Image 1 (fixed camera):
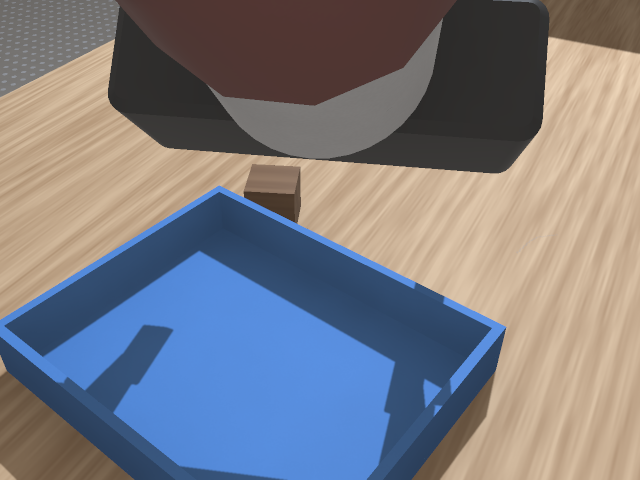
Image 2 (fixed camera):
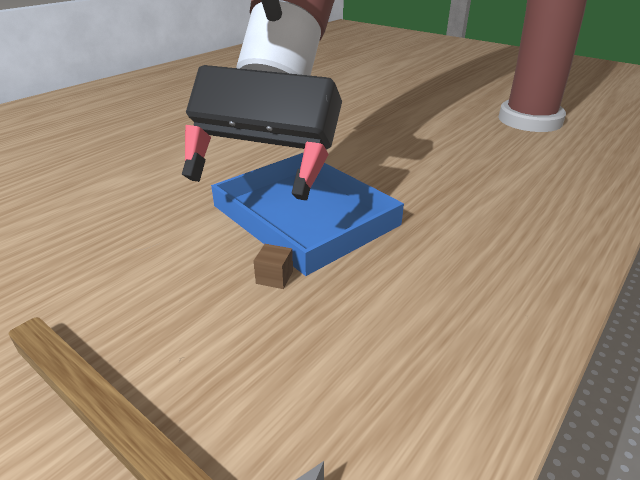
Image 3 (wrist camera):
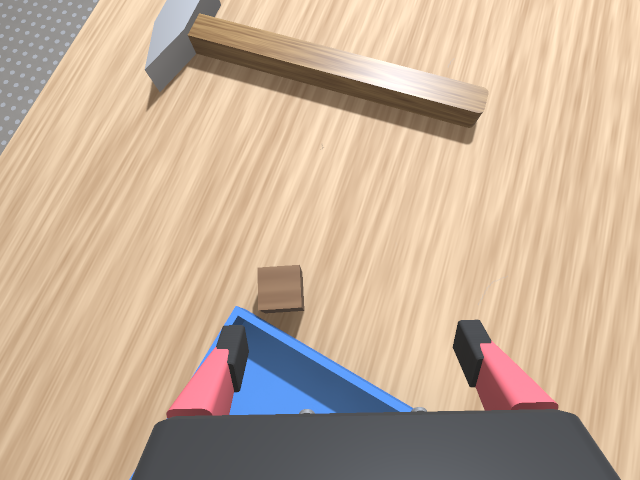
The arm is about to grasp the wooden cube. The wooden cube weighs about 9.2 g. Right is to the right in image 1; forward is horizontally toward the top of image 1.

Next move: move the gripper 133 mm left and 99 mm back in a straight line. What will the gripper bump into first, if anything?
Nothing
